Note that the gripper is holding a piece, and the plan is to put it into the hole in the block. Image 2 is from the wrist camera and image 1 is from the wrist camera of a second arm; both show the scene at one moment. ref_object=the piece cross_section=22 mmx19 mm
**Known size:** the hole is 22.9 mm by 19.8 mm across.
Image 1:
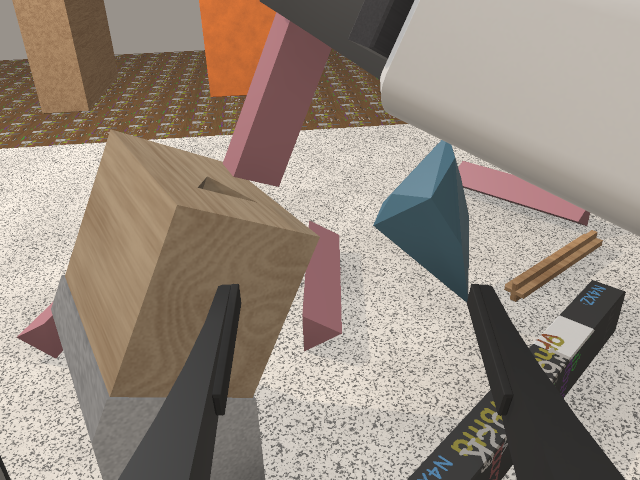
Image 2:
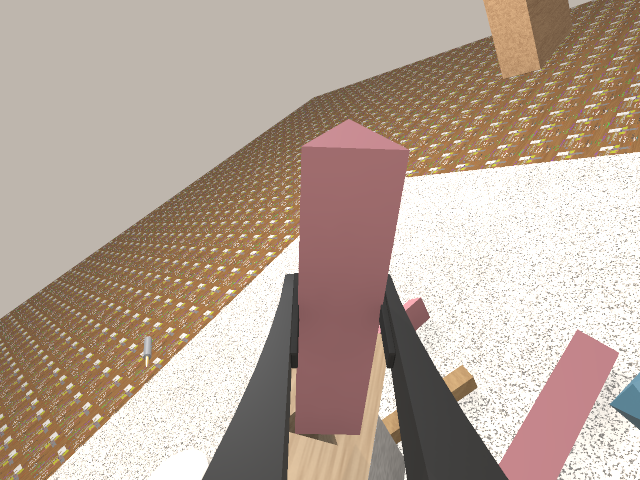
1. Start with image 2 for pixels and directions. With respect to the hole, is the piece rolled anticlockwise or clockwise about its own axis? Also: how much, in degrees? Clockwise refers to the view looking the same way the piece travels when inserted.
anticlockwise, 16 deg
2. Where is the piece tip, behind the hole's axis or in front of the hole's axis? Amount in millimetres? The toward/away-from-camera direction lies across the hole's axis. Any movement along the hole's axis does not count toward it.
in front, 3 mm
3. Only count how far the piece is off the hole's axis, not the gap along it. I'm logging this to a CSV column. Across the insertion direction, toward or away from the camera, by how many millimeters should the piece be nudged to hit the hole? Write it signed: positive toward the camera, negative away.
-3
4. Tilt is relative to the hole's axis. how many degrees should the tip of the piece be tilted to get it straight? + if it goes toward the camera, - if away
-2°
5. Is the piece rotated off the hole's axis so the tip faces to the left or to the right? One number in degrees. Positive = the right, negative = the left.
-1
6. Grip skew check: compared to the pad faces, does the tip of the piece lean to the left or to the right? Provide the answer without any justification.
left
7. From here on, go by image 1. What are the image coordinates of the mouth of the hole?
[221, 188]
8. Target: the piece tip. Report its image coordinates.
[245, 175]
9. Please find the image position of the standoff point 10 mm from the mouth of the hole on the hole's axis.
[231, 161]
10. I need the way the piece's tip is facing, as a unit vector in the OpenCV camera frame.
[-0.37, 0.91, 0.19]
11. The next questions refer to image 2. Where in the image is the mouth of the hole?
[311, 419]
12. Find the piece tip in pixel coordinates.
[326, 417]
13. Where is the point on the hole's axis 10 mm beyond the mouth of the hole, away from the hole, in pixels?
[311, 404]
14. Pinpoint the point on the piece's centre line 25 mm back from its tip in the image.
[331, 370]
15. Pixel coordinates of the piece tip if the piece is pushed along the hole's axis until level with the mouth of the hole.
[326, 428]
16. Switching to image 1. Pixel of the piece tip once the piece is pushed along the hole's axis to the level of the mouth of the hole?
[238, 194]
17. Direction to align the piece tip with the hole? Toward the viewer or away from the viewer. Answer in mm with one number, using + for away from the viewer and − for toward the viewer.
-2
